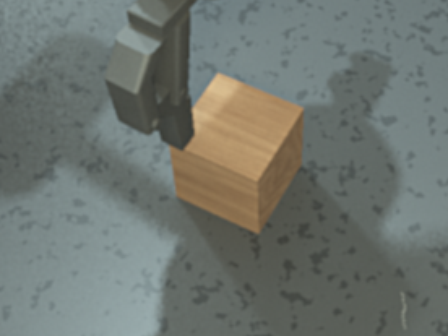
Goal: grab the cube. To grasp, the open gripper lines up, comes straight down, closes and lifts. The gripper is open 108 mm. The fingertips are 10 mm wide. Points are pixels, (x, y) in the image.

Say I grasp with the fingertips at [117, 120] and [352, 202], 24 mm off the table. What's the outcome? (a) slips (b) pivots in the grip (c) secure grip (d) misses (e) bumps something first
c
